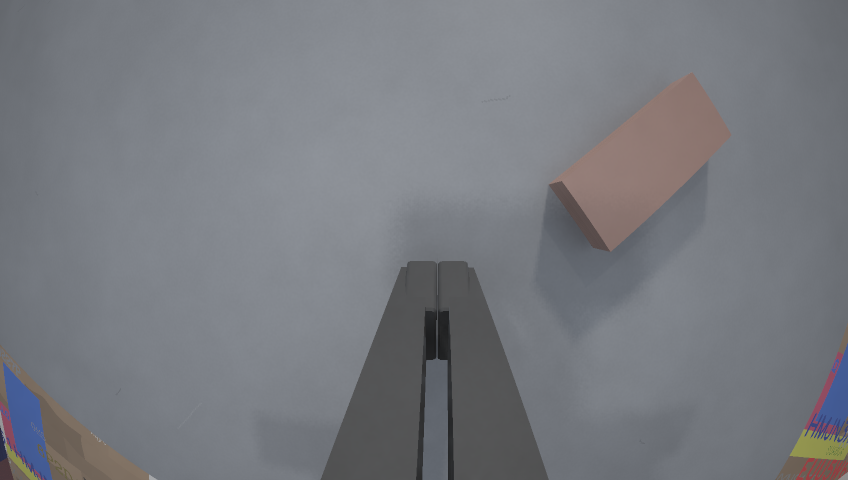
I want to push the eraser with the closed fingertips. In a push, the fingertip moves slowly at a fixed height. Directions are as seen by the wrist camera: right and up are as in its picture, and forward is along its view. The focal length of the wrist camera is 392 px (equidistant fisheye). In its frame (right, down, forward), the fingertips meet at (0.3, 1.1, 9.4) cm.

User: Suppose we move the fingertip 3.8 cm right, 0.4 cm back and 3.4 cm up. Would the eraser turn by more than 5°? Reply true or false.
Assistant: true

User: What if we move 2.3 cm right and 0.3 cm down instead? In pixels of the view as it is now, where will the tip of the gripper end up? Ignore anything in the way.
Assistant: (528, 298)

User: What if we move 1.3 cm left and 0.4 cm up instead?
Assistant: (382, 270)
